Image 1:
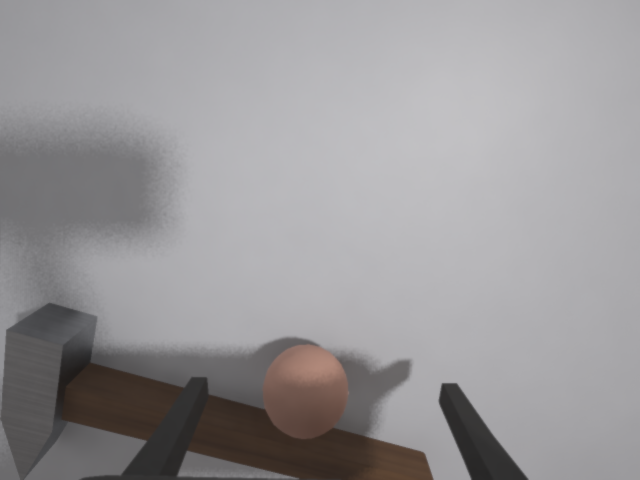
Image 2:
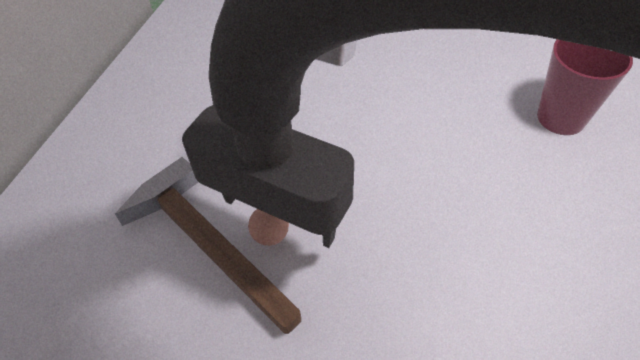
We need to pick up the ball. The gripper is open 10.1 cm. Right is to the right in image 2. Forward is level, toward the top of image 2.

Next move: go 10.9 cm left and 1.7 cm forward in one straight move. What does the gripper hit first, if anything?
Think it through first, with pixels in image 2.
Path of the gripper's tip: (278, 220) to (167, 207)
Height above the table: 2.5 cm to 2.5 cm
After 4.5 cm, a finger hits the ball at (281, 232).
Answer: The ball
